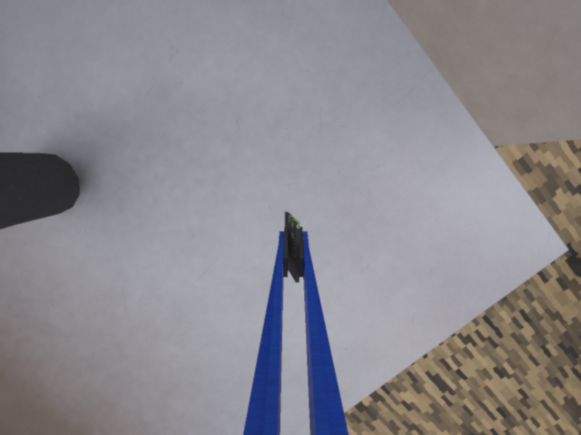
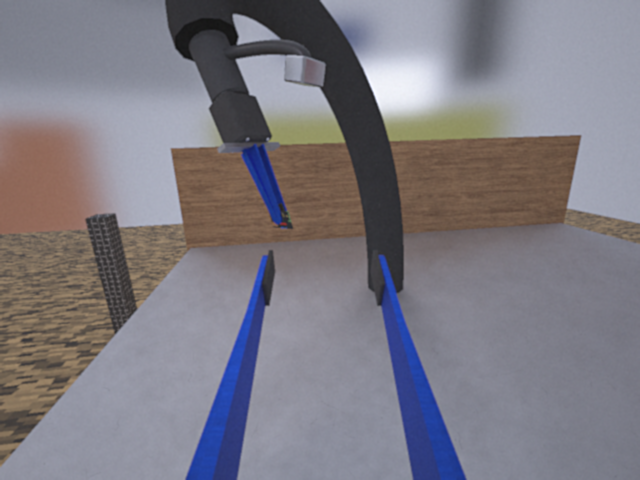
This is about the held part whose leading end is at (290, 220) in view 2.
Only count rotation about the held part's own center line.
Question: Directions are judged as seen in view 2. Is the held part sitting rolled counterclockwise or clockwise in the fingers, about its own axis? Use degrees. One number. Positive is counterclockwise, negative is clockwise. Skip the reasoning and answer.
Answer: +14

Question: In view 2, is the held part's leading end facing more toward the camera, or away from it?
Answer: toward

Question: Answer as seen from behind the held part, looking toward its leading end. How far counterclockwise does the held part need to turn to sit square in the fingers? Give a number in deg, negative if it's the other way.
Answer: +14

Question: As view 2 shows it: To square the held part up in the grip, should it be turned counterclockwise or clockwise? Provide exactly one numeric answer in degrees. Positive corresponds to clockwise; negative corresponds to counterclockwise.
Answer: +14
